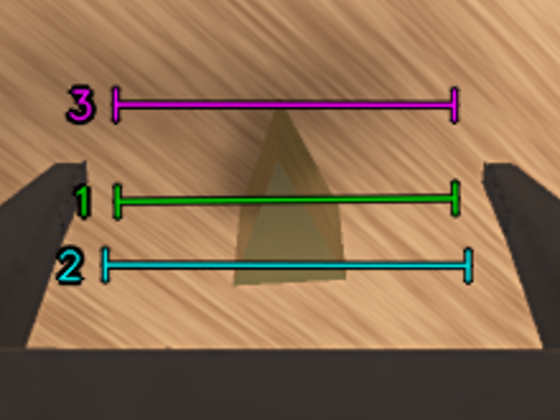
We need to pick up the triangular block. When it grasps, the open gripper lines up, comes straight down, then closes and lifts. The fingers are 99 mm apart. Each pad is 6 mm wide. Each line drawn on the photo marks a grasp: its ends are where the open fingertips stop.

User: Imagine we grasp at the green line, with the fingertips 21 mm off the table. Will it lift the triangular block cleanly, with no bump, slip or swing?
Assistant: Yes
